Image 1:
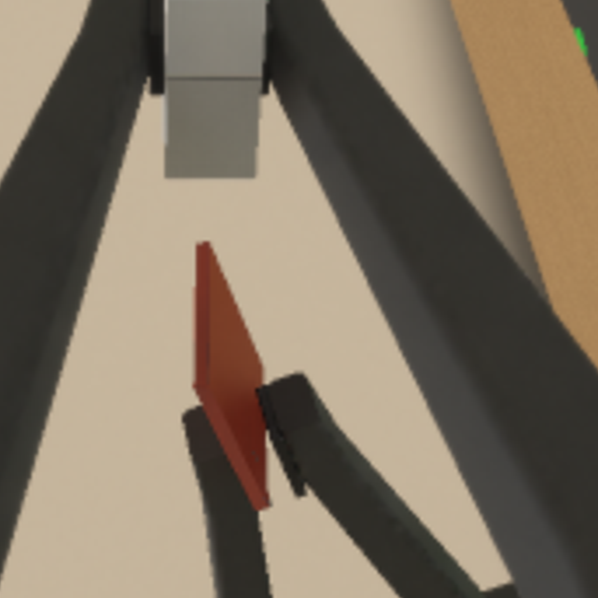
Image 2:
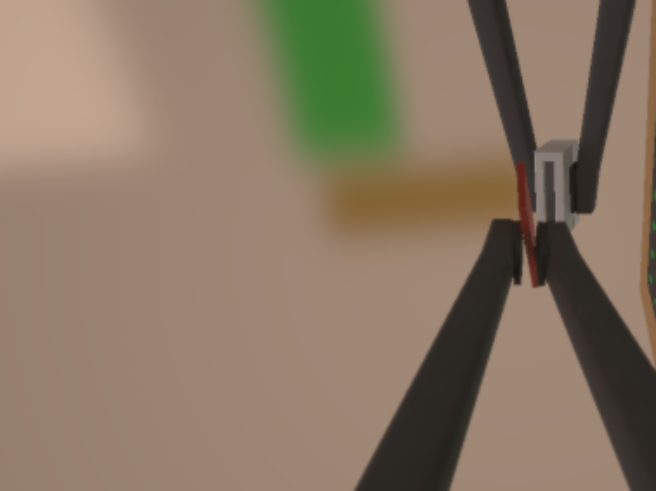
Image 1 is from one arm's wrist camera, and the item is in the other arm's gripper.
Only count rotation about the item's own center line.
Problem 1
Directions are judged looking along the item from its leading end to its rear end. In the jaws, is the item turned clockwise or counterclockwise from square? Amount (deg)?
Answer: clockwise, 13°
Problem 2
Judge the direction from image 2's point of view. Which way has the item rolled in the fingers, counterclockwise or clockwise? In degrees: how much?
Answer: counterclockwise, 13°
